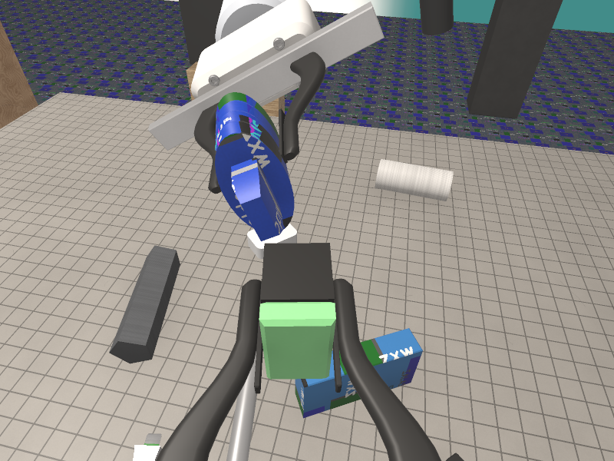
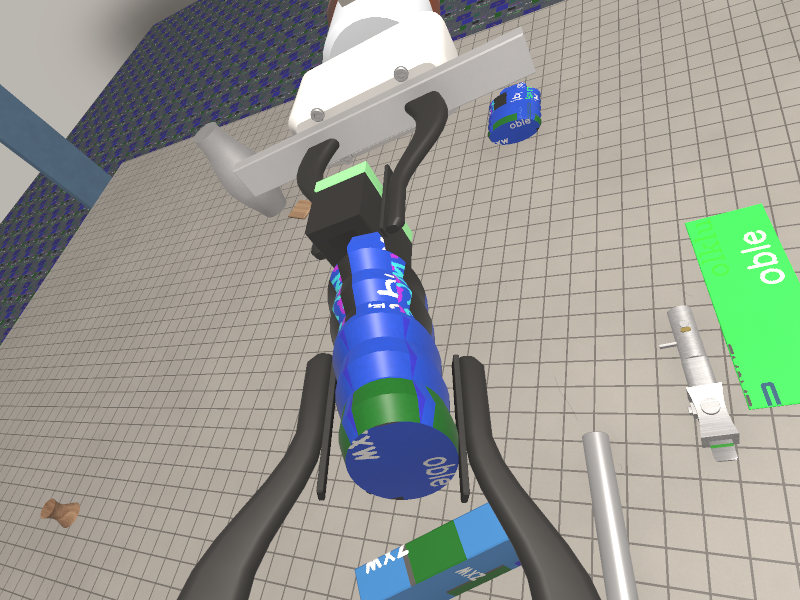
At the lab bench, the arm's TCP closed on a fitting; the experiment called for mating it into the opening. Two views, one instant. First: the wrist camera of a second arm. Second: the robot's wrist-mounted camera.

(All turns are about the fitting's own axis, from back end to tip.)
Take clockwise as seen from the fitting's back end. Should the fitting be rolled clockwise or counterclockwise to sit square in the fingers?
Clockwise
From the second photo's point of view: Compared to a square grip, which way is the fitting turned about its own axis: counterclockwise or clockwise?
Counterclockwise
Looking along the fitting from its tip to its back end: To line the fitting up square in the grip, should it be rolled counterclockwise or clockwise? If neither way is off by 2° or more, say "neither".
Counterclockwise
